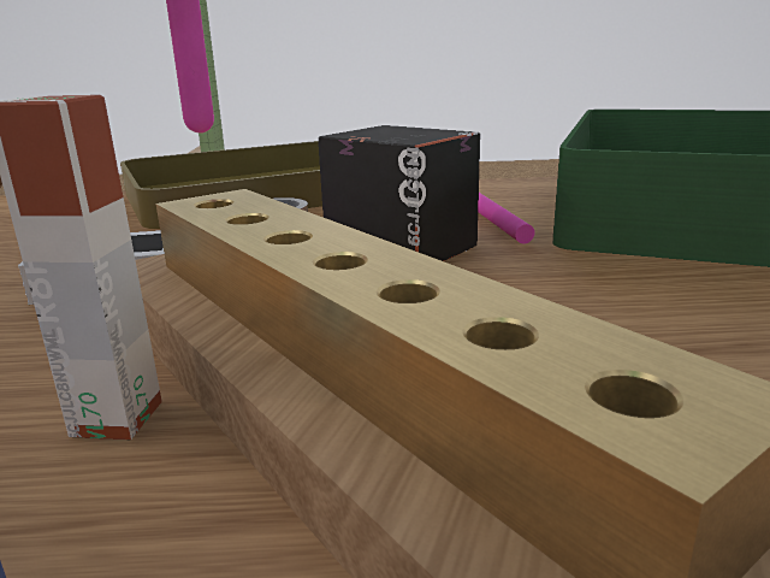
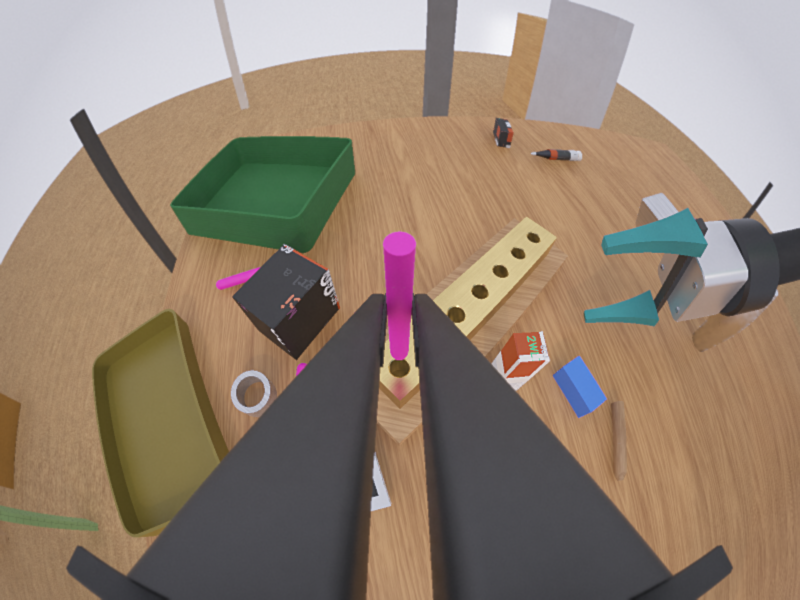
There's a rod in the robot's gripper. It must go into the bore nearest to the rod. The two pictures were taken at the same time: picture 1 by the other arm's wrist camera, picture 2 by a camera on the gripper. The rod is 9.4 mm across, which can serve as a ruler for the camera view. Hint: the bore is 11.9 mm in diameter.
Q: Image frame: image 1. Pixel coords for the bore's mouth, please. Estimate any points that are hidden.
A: [213, 203]
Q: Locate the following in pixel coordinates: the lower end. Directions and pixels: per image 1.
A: [200, 132]
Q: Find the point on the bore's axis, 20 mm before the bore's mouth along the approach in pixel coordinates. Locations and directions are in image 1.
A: [205, 142]
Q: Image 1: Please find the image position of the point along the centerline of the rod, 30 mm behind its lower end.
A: [186, 29]
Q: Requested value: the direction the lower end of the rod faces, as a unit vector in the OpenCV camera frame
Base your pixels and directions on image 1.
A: [0.03, 0.93, 0.37]
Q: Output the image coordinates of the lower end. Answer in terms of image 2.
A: [399, 354]
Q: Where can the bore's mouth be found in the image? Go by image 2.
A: [399, 367]
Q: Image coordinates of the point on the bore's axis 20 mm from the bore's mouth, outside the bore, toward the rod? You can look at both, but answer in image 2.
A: [399, 354]
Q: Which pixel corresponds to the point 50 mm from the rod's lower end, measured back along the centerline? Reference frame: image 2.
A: [399, 303]
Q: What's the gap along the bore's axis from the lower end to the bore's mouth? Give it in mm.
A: 23 mm
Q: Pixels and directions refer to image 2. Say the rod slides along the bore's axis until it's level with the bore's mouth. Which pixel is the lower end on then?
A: [399, 369]
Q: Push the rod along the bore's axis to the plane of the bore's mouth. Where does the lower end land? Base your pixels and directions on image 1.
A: [210, 203]
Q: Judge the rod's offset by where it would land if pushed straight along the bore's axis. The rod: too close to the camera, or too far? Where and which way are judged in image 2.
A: Too close
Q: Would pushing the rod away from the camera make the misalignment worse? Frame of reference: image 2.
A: No
